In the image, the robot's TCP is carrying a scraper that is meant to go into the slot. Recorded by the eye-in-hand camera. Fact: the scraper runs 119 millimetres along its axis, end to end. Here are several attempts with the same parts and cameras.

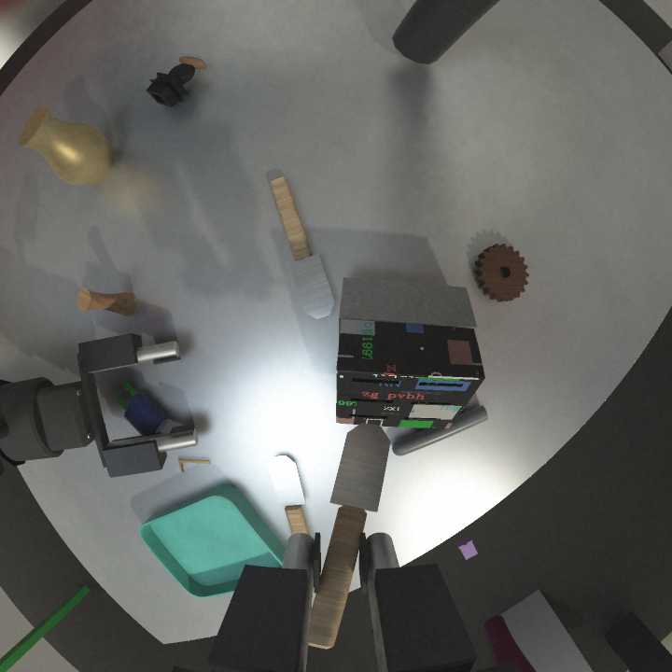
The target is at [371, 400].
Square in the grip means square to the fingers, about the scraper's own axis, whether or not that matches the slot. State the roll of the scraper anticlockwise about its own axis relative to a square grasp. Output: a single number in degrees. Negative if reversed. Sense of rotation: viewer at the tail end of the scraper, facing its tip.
0

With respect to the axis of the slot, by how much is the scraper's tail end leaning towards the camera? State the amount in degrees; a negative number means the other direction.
1

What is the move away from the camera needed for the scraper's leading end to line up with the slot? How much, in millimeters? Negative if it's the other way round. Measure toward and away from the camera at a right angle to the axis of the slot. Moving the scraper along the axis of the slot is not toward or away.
5

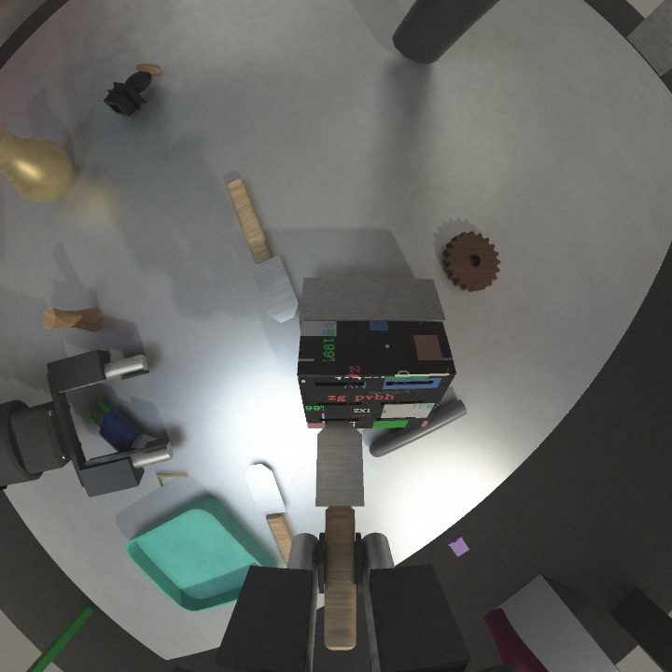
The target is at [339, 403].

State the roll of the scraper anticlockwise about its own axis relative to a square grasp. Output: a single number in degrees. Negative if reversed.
0

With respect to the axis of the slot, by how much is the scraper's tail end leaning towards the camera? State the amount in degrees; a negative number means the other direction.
0

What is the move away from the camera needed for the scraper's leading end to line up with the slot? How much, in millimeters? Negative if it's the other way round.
0

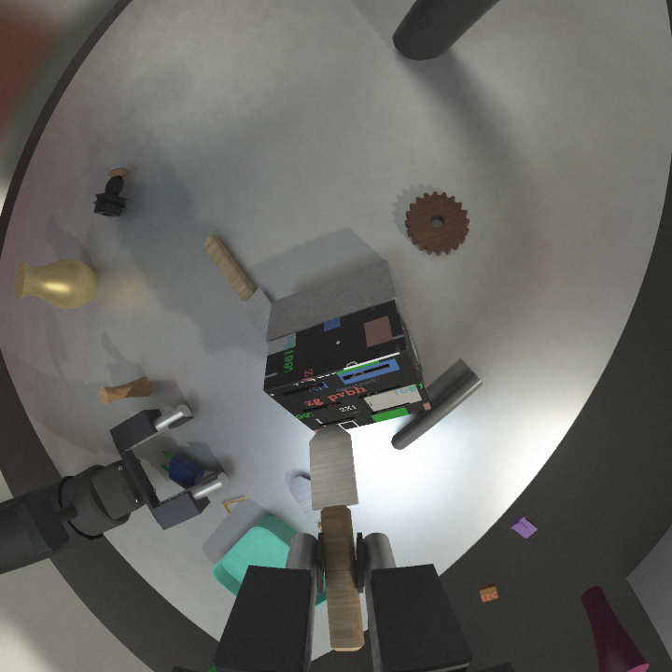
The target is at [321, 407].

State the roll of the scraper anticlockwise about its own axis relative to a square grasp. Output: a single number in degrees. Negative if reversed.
18

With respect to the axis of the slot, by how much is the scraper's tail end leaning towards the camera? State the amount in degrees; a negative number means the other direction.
3

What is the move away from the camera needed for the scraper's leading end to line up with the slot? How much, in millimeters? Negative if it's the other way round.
2

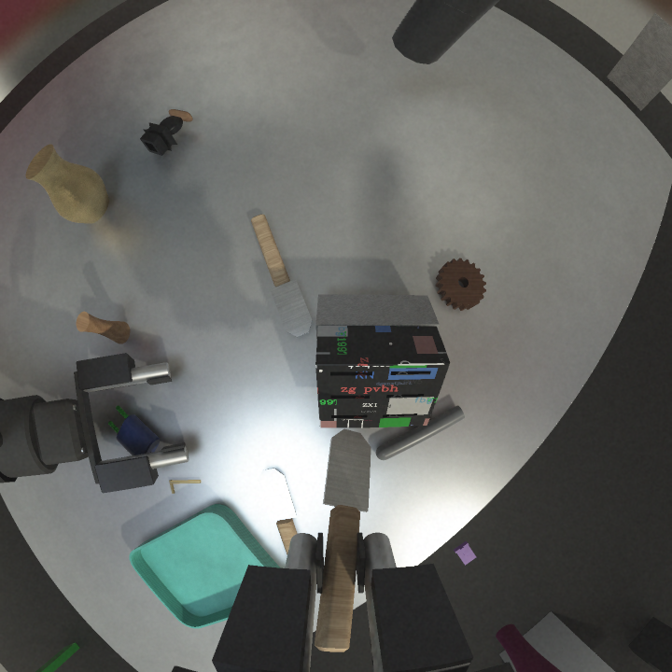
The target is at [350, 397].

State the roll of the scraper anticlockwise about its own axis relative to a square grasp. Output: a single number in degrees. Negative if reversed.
-20

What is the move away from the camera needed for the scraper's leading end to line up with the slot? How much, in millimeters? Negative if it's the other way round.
3

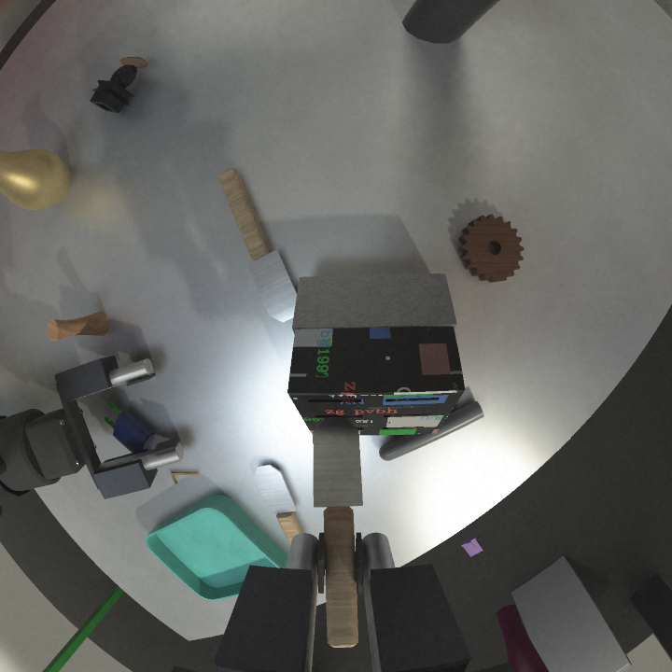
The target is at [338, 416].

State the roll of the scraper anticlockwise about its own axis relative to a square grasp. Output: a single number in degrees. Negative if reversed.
0

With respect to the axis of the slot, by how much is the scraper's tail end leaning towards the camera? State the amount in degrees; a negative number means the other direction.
0

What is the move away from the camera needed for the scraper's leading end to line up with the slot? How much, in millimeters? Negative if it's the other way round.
0

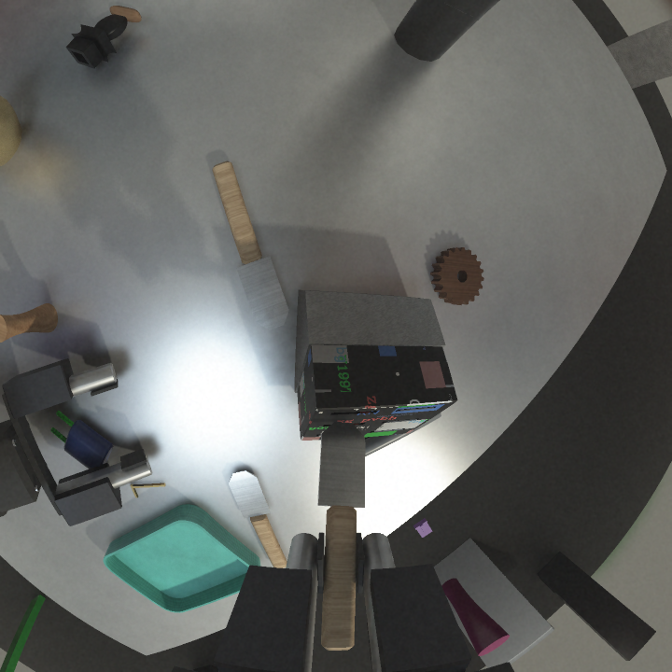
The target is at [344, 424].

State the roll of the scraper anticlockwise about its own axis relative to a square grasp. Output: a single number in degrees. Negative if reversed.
-12

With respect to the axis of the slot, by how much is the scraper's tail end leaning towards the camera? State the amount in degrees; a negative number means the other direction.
10

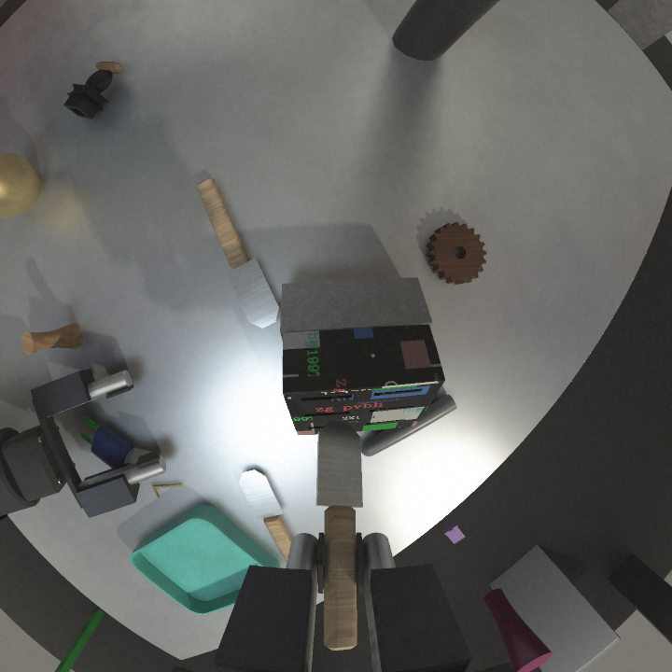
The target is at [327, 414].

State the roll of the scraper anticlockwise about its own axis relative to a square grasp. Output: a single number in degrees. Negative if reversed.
-20

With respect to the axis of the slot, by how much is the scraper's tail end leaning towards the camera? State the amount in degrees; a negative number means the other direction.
4

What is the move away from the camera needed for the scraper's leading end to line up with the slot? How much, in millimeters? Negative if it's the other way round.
1

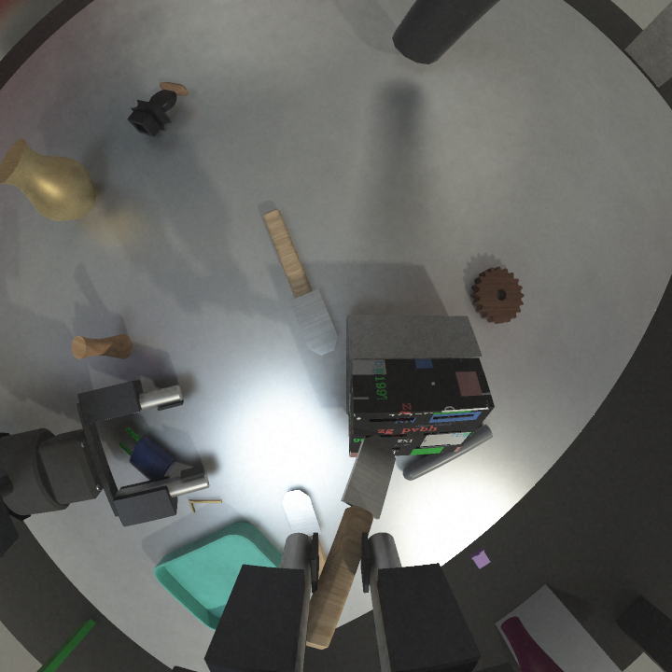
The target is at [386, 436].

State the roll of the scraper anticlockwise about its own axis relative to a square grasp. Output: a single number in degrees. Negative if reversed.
-33

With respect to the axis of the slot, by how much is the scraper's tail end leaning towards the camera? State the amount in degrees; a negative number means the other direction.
14

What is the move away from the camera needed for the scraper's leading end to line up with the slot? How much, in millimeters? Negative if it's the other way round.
5
